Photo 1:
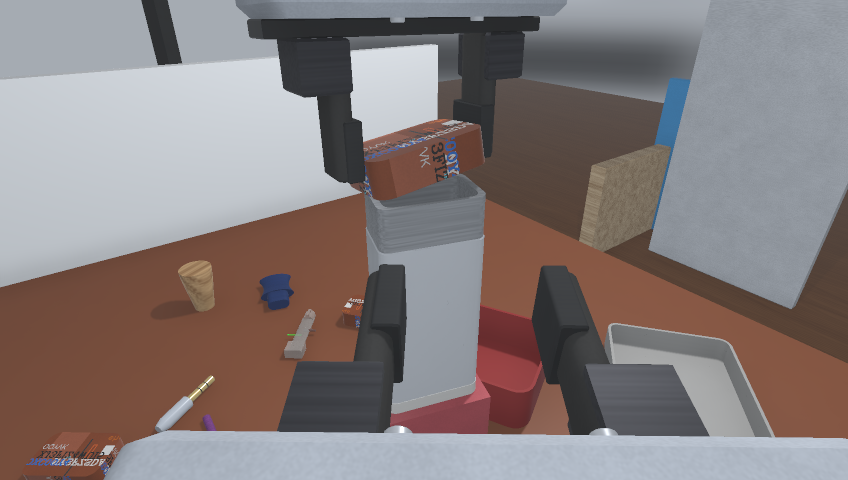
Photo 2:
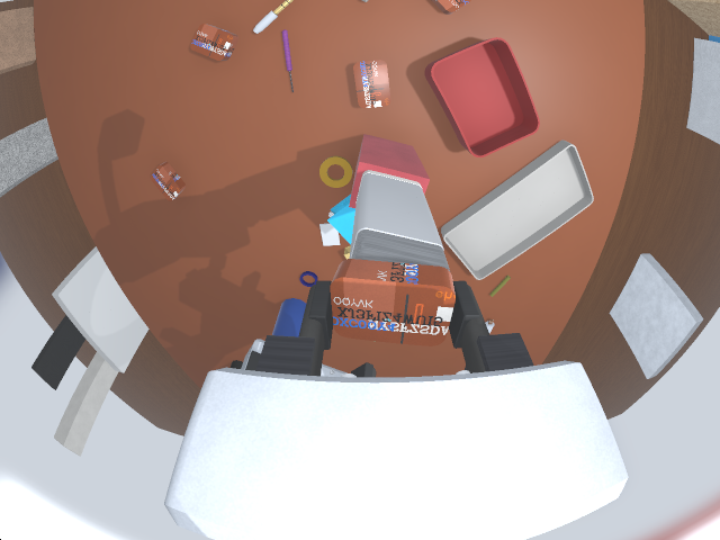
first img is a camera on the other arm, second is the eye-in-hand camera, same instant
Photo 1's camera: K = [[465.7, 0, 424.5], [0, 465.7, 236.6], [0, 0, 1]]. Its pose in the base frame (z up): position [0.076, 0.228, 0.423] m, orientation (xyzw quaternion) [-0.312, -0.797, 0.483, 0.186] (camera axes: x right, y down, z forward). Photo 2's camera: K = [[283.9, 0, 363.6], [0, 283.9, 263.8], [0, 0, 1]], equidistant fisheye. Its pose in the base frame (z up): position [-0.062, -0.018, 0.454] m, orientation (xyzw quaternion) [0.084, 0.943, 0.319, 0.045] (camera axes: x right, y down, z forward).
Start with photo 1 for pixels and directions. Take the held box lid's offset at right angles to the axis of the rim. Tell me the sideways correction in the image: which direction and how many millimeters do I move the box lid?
Right, 2.9 mm

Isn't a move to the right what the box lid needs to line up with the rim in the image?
Yes

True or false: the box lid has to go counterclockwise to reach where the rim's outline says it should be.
False.

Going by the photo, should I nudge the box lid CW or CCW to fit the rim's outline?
Nudge it 13° CW.

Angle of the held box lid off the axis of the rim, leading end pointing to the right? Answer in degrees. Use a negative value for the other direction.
9

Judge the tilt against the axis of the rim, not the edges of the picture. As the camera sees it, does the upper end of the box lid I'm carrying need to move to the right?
Yes
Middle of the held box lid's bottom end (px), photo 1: [417, 173]
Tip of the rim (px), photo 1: [423, 190]
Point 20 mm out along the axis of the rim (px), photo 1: [423, 147]
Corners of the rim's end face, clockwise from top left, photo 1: [361, 184], [461, 172], [489, 195], [378, 211]
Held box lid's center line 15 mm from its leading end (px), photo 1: [411, 140]
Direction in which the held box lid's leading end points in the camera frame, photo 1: [0.17, 0.88, 0.44]
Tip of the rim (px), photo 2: [397, 284]
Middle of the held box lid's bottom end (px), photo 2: [393, 293]
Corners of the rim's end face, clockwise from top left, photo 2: [357, 249], [453, 270], [430, 312], [344, 296]
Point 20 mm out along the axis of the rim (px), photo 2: [400, 312]
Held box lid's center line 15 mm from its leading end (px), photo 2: [390, 313]
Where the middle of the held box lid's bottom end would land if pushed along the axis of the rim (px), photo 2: [392, 282]
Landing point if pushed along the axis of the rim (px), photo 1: [417, 190]
